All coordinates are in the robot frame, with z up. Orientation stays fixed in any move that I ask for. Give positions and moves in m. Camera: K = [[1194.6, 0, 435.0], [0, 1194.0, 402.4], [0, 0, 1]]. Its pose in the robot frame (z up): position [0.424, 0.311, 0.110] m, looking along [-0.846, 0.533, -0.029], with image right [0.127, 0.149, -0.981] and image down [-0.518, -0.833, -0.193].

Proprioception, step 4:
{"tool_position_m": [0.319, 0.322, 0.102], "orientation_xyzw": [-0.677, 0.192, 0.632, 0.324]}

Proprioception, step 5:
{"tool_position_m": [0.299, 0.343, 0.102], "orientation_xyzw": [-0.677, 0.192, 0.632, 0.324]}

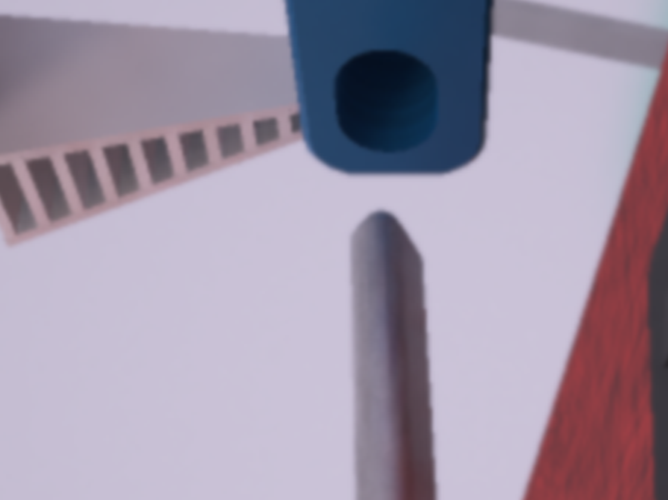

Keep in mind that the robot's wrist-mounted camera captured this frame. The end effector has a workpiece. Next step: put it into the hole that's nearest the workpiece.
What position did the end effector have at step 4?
[0.319, 0.322, 0.102]

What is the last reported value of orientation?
[-0.677, 0.192, 0.632, 0.324]

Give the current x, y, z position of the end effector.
[0.299, 0.343, 0.102]
